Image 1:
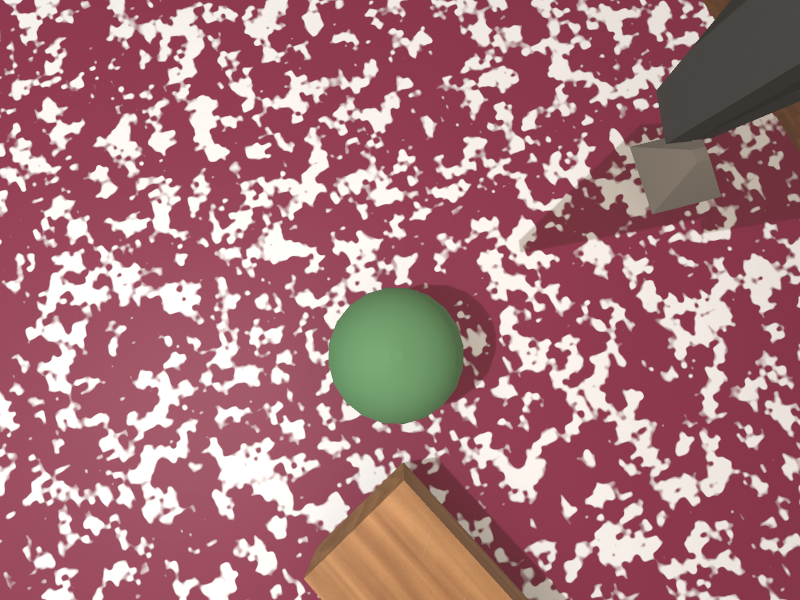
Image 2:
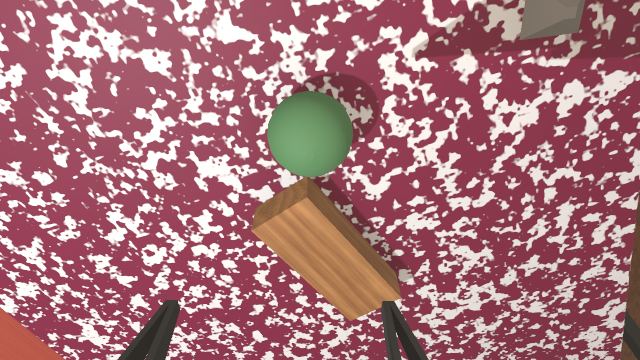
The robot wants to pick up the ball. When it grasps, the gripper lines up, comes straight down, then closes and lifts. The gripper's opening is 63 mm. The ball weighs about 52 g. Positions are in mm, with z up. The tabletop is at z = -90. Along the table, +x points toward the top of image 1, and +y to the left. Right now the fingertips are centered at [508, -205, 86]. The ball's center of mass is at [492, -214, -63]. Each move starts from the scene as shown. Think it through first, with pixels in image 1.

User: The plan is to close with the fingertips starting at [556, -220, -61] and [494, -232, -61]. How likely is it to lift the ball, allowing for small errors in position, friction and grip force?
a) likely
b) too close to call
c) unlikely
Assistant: Open fingertips: [410, 201] and [440, 349]
Their height above the table: 29 mm
Way in: a finger hits the ball at [440, 350].
Answer: c

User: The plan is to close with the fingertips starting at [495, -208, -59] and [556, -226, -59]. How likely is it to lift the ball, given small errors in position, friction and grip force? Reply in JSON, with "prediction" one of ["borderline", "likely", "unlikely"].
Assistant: Open fingertips: [380, 344] and [424, 199]
Their height above the table: 31 mm
Way in: a finger hits the ball at [382, 352].
Answer: {"prediction": "unlikely"}

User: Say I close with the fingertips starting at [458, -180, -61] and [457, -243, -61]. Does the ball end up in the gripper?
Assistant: Open fingertips: [311, 438] and [469, 441]
Their height above the table: 29 mm
Way in: clear.
Between the pads: nothing. They close 4 mm to the side of it.
Answer: No.

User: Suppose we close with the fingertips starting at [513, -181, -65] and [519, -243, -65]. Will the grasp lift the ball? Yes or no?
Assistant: Open fingertips: [316, 304] and [465, 288]
Their height above the table: 25 mm
Way in: clear.
The fingers overlap it by 18 mm from their tips.
They meet a corner or a slope.
That's too steep for friction to hold.
Answer: No

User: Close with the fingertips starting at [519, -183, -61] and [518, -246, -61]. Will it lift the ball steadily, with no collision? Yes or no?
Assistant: Open fingertips: [321, 288] and [473, 291]
Their height above the table: 29 mm
Way in: clear.
The fingers overlap it by 11 mm from their tips.
They meet a corner or a slope.
That's too steep for friction to hold.
Answer: No
